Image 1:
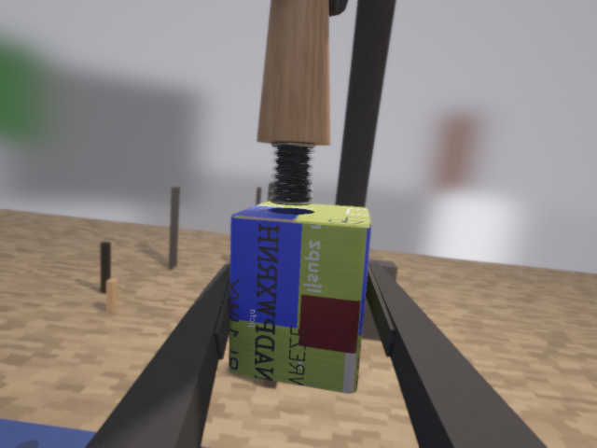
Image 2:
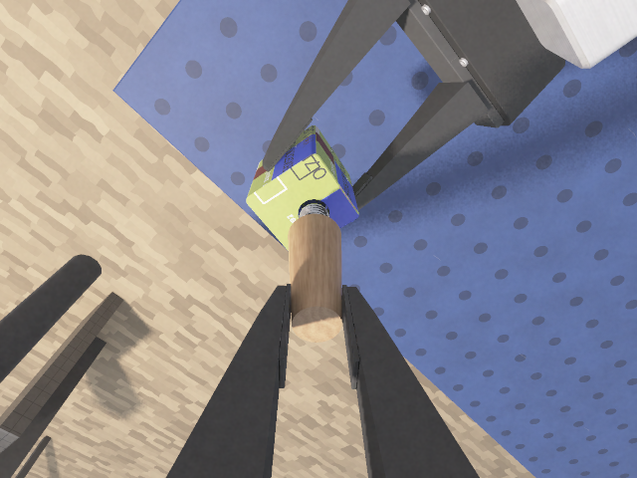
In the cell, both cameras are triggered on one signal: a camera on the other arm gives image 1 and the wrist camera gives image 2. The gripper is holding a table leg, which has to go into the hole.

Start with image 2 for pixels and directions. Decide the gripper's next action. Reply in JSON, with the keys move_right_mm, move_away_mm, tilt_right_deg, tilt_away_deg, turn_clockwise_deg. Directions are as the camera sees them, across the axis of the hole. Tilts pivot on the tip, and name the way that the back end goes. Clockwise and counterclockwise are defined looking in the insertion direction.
{"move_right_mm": -0.2, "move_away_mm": -0.1, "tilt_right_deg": 0, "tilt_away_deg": 0, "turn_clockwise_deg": 0}
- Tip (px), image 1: (291, 202)
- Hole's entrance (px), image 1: (291, 210)
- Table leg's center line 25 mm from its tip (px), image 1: (294, 129)
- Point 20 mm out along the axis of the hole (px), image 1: (293, 153)
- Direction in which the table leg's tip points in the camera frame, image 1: [-0.04, 0.98, 0.17]
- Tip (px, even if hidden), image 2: (314, 216)
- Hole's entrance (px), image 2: (313, 213)
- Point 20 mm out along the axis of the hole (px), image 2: (314, 233)
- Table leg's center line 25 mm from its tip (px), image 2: (314, 242)
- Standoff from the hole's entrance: 3 mm
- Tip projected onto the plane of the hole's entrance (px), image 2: (314, 213)
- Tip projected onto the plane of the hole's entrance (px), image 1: (290, 210)
